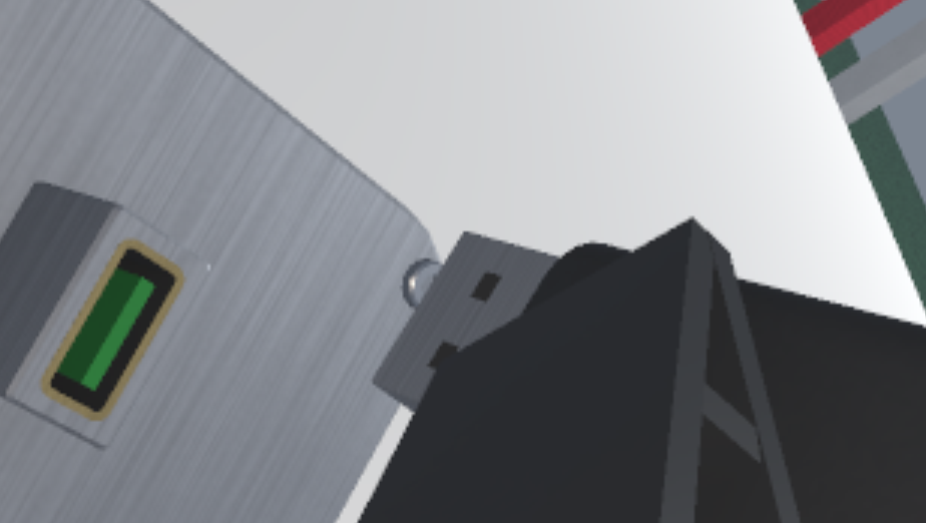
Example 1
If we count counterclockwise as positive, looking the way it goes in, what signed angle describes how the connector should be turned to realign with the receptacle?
1.9°
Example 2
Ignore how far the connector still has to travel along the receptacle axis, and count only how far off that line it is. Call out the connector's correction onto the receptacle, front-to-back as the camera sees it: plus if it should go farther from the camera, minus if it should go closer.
-5.8 mm
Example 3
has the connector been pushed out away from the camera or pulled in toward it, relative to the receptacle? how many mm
pushed out away from the camera, 5.8 mm
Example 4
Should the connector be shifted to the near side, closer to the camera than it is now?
Yes
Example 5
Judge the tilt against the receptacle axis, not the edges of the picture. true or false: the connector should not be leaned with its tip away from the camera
true
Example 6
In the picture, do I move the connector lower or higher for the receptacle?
Move it lower in the picture.
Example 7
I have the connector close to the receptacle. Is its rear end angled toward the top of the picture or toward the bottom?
Bottom
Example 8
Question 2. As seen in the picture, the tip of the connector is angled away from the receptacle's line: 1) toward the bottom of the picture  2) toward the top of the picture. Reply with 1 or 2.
2
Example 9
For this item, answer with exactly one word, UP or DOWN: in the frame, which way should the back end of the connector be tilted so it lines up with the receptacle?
UP
